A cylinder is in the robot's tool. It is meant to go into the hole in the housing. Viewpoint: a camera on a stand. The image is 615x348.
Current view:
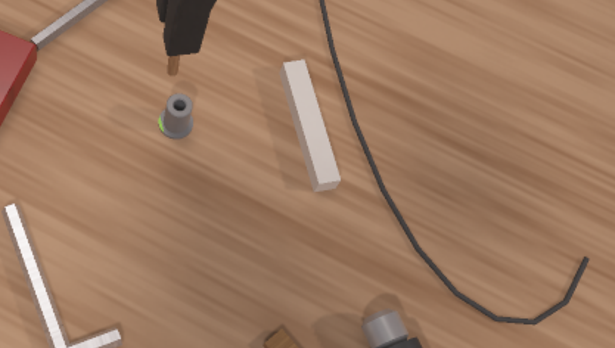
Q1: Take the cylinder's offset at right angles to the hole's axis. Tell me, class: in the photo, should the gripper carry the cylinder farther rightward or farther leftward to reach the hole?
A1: It should carry it farther rightward.

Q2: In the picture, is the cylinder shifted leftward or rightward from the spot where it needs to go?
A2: It's shifted leftward.

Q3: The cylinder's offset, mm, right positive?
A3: -5.4 mm

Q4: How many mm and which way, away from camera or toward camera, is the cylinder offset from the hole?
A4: 1.8 mm toward the camera.
